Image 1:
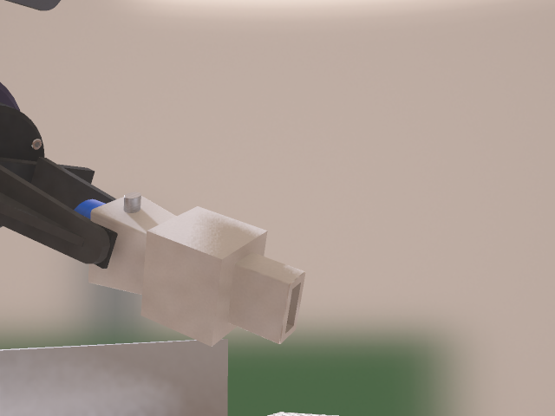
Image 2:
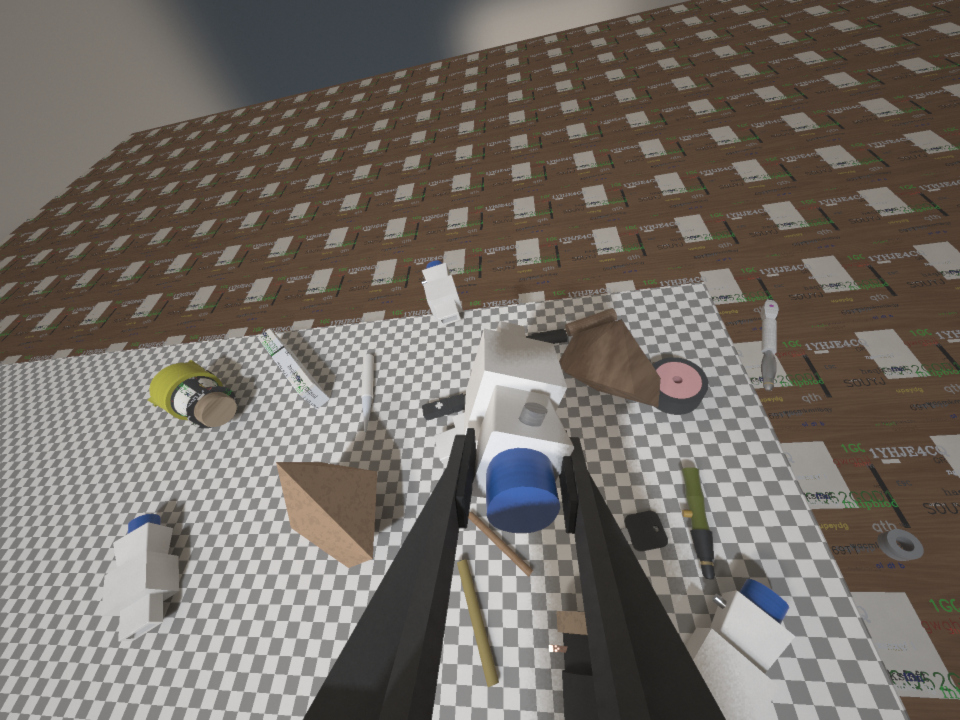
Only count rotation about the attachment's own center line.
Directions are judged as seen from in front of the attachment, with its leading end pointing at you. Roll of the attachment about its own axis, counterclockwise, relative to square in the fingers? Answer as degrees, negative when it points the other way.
17.5

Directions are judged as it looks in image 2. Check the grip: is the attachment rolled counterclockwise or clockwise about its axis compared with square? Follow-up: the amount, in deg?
17.5° clockwise

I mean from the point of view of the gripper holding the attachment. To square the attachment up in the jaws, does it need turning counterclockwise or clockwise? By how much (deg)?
17.5° counterclockwise
